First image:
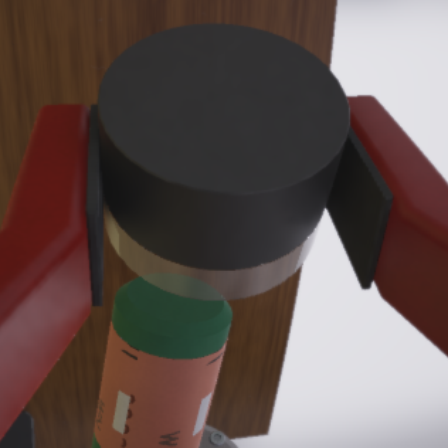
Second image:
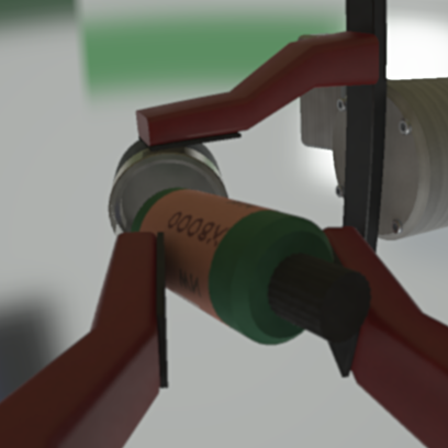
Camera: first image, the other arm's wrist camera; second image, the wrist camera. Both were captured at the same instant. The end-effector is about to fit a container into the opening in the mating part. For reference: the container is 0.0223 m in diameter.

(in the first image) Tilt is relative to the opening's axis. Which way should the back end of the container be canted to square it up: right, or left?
It should be canted right.
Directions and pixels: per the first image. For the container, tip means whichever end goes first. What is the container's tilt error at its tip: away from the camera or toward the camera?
The tip is off by 28.8° away from the camera.
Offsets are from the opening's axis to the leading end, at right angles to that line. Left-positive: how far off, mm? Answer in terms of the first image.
4.5 mm
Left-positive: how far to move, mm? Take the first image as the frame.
-4.5 mm
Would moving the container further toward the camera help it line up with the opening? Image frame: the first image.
No
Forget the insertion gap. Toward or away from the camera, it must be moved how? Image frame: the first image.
Away from the camera
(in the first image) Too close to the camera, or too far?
Too close.
